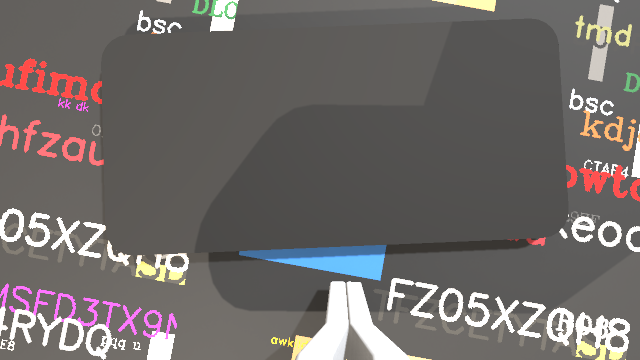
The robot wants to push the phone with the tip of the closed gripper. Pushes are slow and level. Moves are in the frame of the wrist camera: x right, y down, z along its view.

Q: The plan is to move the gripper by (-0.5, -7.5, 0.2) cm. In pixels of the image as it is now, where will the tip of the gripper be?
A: (330, 97)

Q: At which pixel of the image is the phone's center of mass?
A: (333, 137)

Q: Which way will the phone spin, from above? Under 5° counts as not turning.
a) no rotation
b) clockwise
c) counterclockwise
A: a
